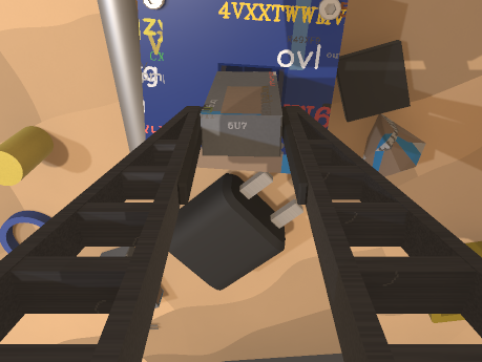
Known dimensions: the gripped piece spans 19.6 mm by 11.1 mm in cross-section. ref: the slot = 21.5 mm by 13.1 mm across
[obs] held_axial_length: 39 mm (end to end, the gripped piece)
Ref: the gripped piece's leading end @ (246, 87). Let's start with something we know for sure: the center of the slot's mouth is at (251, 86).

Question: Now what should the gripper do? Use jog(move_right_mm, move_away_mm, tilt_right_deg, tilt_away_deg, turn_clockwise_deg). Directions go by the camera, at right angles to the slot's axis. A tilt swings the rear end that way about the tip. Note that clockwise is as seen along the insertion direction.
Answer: jog(1.7, 0.2, 0, 0, 3)
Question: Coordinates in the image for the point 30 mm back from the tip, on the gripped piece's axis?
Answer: (242, 122)
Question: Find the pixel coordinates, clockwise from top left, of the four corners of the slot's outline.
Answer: (221, 66), (284, 70), (281, 106), (220, 102)
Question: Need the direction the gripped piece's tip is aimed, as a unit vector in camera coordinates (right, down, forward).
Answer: [0.04, -0.40, 0.92]
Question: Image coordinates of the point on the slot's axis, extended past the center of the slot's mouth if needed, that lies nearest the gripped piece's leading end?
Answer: (251, 88)
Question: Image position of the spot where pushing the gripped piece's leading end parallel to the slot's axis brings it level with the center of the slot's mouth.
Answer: (246, 85)
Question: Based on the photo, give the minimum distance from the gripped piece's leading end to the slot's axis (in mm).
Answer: 2 mm
